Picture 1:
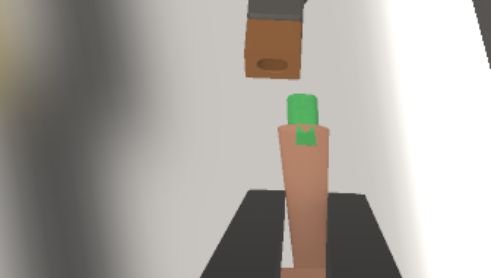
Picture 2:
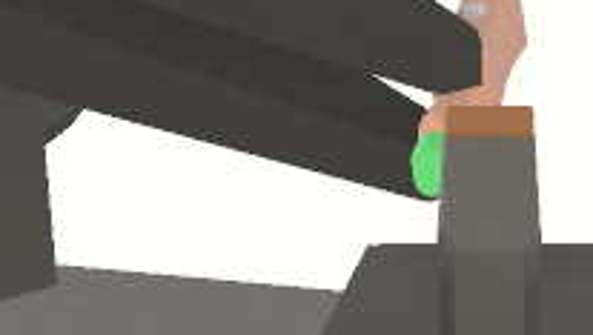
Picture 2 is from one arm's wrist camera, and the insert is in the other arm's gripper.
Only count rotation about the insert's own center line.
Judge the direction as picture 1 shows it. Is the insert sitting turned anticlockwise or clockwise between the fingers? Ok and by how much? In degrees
10° clockwise
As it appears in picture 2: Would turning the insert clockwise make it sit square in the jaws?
Yes
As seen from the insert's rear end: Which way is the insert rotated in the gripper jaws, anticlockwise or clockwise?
Clockwise
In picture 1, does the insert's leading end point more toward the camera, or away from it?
Away
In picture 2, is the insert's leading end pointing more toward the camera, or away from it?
Toward
